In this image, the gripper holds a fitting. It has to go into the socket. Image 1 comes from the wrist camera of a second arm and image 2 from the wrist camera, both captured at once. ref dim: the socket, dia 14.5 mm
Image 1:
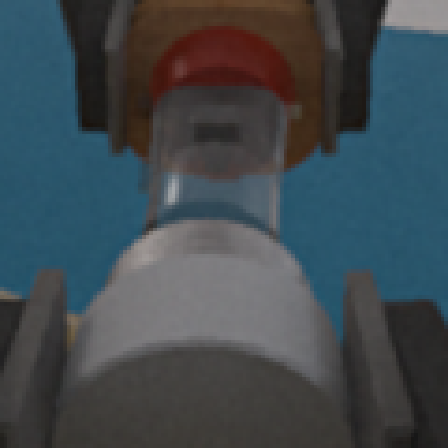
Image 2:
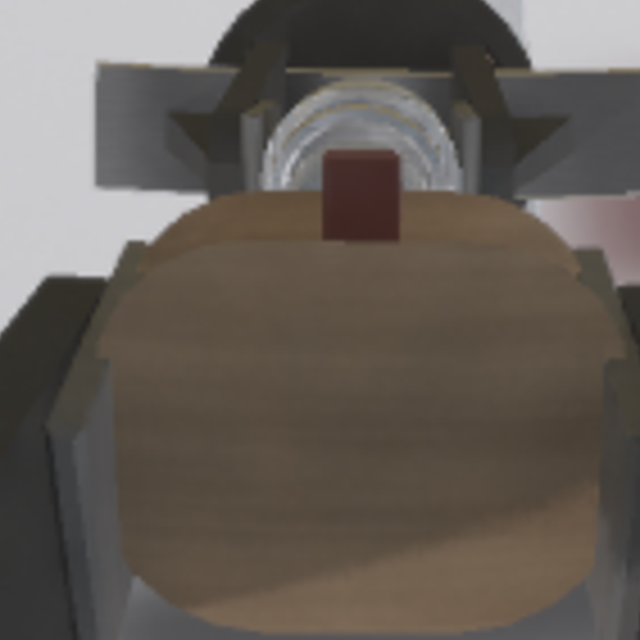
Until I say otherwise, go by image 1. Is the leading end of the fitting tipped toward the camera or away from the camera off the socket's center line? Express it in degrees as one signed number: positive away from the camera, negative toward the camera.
7
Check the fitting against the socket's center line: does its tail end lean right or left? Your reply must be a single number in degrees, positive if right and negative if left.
1
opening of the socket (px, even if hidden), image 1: (207, 310)
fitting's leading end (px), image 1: (209, 256)
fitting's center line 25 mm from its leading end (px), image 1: (218, 146)
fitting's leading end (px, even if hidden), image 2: (356, 209)
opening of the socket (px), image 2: (358, 194)
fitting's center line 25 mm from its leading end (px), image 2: (358, 297)
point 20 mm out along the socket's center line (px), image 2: (353, 226)
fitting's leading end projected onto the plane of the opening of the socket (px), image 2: (359, 192)
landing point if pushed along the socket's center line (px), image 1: (207, 312)
